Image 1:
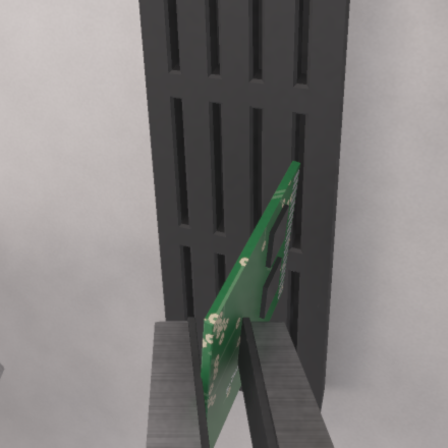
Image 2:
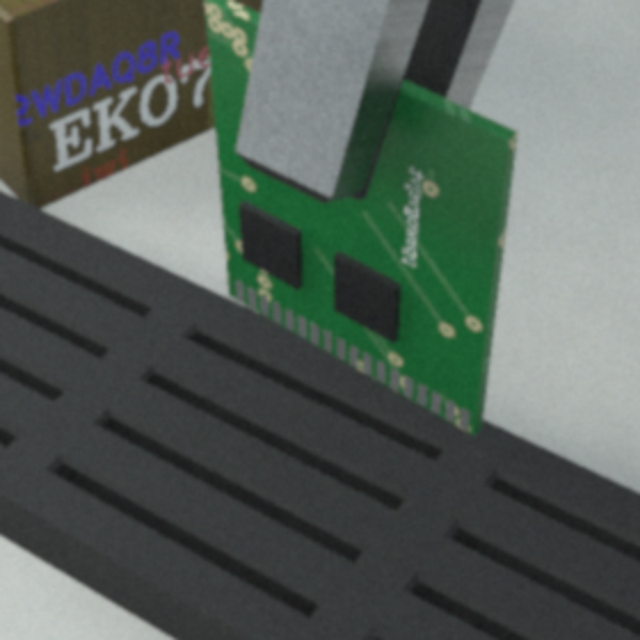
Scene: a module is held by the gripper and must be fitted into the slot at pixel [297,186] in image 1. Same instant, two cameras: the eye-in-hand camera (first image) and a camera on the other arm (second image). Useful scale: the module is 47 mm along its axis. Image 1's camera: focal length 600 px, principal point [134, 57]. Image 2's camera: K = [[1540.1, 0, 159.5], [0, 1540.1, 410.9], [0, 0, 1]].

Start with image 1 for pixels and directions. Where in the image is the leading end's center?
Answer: [287, 229]

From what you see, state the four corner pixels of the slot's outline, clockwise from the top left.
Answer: [295, 114], [305, 116], [300, 251], [291, 249]

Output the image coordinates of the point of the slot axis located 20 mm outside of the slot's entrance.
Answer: [280, 242]

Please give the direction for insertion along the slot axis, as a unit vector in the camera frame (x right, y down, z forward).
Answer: [0.40, -0.40, 0.82]

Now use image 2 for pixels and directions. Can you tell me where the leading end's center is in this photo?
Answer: [349, 359]

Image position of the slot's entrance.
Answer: [311, 389]

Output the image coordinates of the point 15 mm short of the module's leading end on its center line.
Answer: [350, 276]

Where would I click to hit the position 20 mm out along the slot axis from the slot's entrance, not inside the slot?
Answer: [319, 274]

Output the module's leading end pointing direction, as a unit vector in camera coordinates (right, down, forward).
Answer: [0.09, 0.61, 0.78]

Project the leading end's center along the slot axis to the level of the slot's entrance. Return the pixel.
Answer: [345, 409]

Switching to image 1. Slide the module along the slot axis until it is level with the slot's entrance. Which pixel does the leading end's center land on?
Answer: [294, 205]

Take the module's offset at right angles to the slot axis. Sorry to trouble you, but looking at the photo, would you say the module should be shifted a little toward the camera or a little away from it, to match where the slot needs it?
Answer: toward

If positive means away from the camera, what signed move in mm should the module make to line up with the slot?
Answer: -5 mm

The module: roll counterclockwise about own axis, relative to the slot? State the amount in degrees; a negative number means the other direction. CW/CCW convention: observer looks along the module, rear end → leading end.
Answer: -4.9

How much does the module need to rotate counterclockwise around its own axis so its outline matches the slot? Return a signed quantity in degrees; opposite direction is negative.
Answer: 4.9

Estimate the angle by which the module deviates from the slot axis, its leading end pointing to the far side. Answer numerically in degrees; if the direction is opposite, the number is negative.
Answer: -1.2

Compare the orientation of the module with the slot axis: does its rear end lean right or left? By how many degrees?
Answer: 6.0° left

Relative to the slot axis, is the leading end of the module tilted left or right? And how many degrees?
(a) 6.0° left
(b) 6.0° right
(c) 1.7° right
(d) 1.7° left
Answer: b

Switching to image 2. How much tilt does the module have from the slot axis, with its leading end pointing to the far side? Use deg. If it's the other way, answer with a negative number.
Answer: 5.3

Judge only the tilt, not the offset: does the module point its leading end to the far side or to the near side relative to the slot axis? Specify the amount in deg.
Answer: 5.3° to the far side
